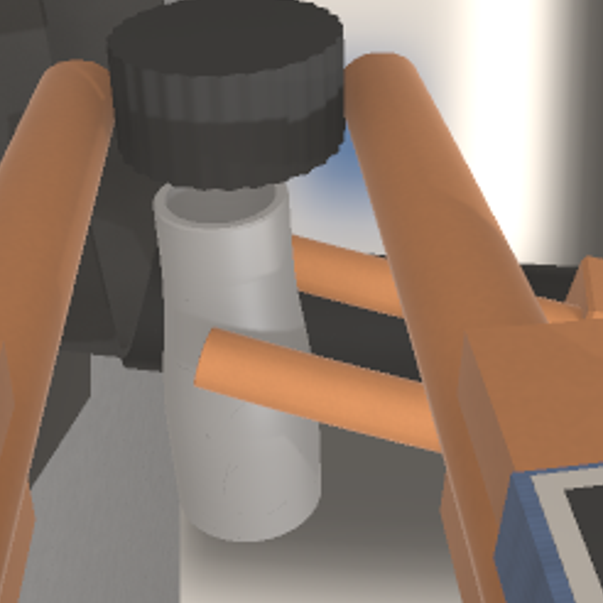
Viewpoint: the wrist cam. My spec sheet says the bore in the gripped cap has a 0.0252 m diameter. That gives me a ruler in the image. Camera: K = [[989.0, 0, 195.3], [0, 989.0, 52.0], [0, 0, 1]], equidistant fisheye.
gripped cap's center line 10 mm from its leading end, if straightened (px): (224, 63)
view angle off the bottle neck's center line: 61°
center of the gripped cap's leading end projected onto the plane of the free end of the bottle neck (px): (247, 310)
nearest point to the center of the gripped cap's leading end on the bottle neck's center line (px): (205, 44)
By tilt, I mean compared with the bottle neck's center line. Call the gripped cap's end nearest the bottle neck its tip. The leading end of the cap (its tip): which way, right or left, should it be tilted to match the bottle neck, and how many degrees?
Right, 2°
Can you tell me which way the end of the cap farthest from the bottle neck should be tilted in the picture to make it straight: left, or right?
Left
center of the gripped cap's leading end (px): (231, 135)
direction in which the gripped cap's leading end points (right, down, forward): [0.07, 0.93, 0.36]
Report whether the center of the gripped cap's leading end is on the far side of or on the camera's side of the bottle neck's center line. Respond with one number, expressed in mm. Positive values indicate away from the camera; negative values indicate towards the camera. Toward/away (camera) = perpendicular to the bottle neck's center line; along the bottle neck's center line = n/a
-35
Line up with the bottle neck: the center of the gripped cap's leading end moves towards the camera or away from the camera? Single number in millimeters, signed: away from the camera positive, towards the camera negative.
35
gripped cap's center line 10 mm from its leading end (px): (226, 63)
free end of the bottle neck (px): (220, 194)
